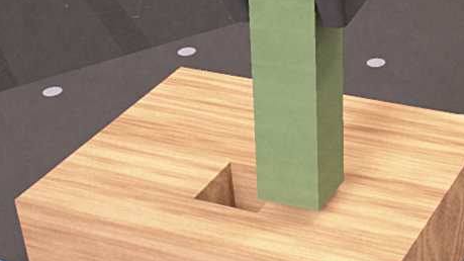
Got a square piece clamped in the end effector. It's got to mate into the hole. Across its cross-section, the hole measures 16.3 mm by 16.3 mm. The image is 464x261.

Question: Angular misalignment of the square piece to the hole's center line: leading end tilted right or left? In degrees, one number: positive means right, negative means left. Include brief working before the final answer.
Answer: Leading end at [301, 189]
30 mm back along its center line: [298, 62]
If it were straight, that would be at [290, 68]
The difference has a component of 8.6 px right
At about 4.83 px/mm, that's 8.6 / 4.83 = 1.8 mm
Its tail end leans asin(1.8 / 30) = 3° that way, so its leading end points left
Answer: -3
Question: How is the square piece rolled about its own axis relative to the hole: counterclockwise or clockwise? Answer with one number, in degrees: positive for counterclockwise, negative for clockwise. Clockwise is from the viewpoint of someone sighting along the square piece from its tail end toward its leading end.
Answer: 3
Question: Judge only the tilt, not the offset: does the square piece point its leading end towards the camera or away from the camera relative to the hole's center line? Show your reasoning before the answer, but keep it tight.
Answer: Leading end at [301, 189]
30 mm back along its center line: [298, 62]
If it were straight, that would be at [290, 68]
The difference has a component of 5.1 px away from the camera
At about 2.18 px/mm, that's 5.1 / 2.18 = 2.3 mm
Its tail end leans asin(2.3 / 30) = 4° that way, so its leading end points towards the camera
Answer: towards
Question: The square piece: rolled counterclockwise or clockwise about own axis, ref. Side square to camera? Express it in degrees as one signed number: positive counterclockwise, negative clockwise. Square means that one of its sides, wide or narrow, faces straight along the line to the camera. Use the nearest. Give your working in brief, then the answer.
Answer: Across its leading end, its midline runs from [271, 184] to [331, 195]
Square to the camera, that would run from [268, 191] to [334, 188]
So it's rolled about 25° clockwise
Answer: -25
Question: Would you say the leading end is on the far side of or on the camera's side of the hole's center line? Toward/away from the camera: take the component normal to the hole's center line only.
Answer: camera's side
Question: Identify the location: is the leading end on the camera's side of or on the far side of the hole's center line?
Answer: camera's side
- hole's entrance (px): [243, 186]
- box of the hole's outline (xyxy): [193, 161, 291, 212]
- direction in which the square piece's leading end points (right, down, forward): [-0.01, 0.92, 0.38]
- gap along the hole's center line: 2.8 mm
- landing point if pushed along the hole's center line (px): [302, 200]
